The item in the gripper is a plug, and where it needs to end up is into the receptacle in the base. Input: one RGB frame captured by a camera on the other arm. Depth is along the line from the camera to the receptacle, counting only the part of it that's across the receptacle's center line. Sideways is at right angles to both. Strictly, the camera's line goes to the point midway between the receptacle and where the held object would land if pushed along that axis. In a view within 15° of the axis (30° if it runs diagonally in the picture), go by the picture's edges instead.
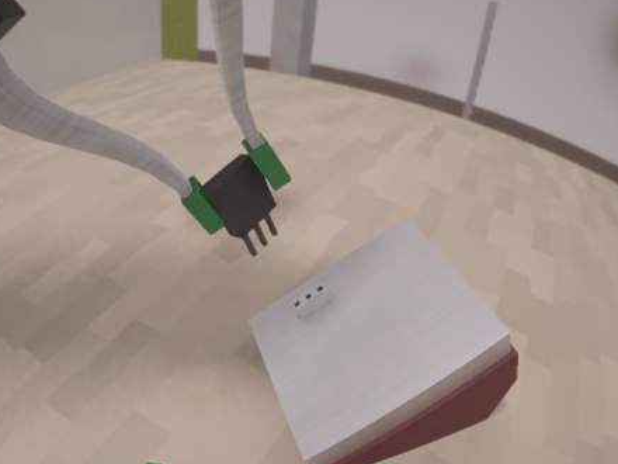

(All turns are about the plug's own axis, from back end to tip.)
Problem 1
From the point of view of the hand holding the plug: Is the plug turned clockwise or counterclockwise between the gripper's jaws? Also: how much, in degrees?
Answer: Counterclockwise, 31°

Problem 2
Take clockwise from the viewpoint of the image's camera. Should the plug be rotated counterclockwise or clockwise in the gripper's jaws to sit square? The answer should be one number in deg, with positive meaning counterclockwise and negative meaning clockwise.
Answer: -31

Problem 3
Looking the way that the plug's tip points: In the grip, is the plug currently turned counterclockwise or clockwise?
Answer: Counterclockwise

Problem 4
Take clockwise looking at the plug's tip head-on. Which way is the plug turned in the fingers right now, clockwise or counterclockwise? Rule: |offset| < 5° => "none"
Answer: Clockwise
